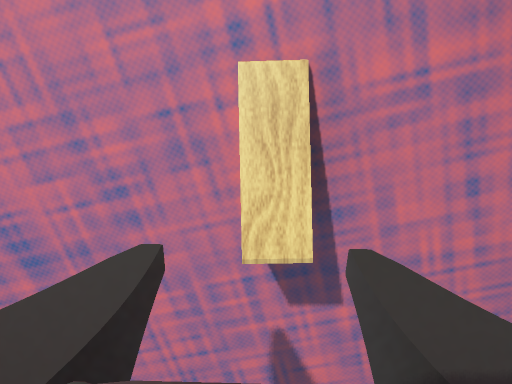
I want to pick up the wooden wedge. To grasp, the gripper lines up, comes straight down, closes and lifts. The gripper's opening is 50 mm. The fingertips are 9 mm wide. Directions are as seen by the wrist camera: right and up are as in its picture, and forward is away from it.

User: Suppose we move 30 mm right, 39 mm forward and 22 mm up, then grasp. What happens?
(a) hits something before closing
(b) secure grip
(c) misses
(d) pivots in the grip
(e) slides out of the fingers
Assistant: a
